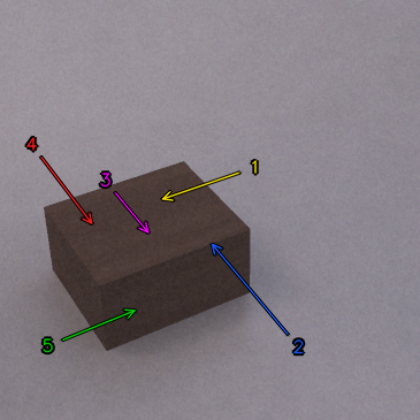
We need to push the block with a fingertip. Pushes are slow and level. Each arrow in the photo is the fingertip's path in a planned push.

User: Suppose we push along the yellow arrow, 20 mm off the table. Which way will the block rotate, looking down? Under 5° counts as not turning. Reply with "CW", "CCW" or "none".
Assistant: CCW
